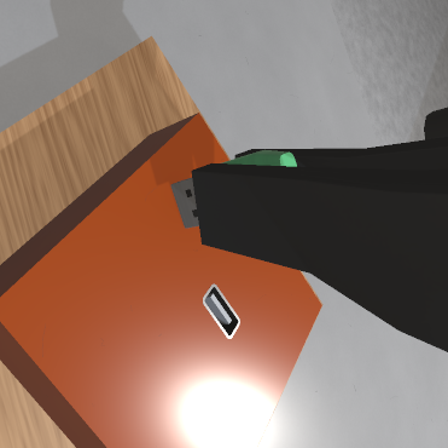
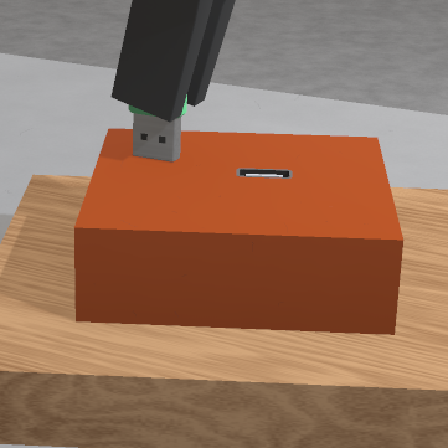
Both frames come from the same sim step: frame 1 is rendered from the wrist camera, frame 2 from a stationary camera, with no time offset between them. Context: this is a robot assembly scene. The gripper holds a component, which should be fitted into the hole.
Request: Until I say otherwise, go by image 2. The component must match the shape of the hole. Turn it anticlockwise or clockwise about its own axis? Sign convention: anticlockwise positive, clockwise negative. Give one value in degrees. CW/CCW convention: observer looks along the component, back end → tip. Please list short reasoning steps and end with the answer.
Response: Across its tip, its midline runs from (135, 153) to (177, 160)
Matched to the hole, that would run from (133, 155) to (178, 158)
So it's rolled about 21° clockwise
=> 21
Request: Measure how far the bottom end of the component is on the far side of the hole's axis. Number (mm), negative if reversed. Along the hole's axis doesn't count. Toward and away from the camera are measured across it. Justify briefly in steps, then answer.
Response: Image 2: tip at (156, 157), hole at (264, 173)
Image 1: tip at (182, 204), hole at (221, 311)
Let g be the gap along the axis, d the offset away from image 2's camera, and s the offset to the right in image 2
s ≈ -28.2 mm
In image 2 it looks 3.1 mm out along the axis: 0.94 g + 0.33 d + 0.01 s = 3.1
In image 1 it looks -26.3 mm across the axis (down is positive): -0.75 d + 0.67 s = -26.3
Solving: g = 0.1 mm, d = 9.9 mm
=> 9.9
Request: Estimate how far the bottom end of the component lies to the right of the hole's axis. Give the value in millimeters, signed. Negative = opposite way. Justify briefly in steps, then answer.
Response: Tip at (156, 157), hole at (264, 173)
Gap along the axis ≈ 0.2 mm
Pushed straight in, it lands at (156, 157)
Its miss has a component of 108.6 px to the left
Scale that way ≈ 3.85 px/mm
Offset = 108.6 / 3.85 = 28.2 mm
=> -28.2
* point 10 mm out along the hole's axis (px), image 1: (250, 312)
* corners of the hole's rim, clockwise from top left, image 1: (214, 285), (238, 321), (229, 337), (203, 300)
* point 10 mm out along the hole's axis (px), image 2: (266, 135)
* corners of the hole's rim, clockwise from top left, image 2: (239, 169), (289, 170), (289, 177), (239, 175)
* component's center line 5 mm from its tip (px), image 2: (156, 138)
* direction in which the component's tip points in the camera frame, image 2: [-0.03, 0.92, 0.39]
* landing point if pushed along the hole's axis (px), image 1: (182, 204)
